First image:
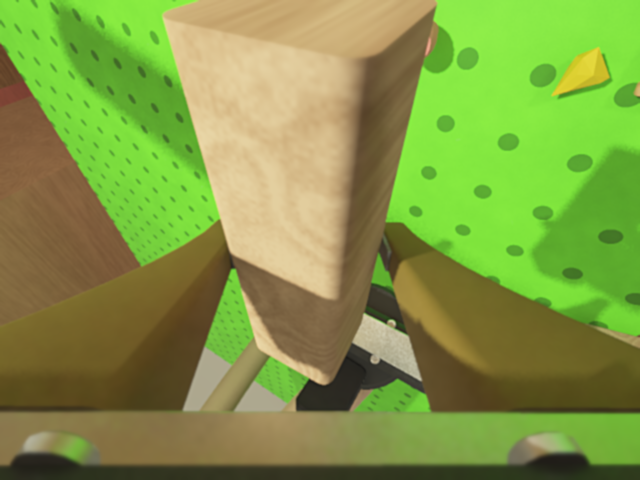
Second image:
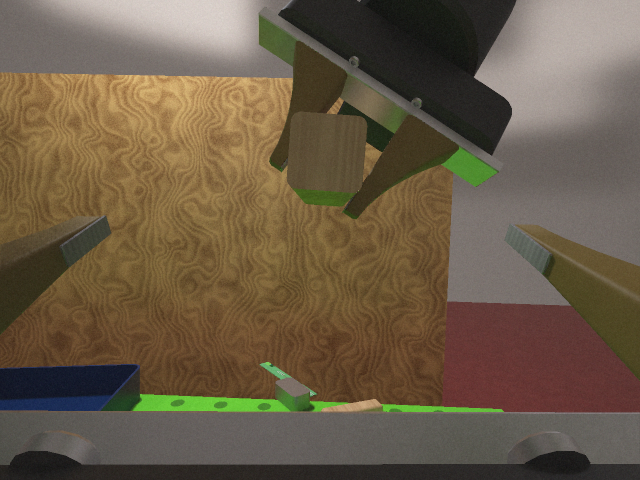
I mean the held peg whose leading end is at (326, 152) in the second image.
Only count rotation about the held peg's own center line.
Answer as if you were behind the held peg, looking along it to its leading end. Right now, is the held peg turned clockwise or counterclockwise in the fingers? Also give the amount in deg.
29° clockwise
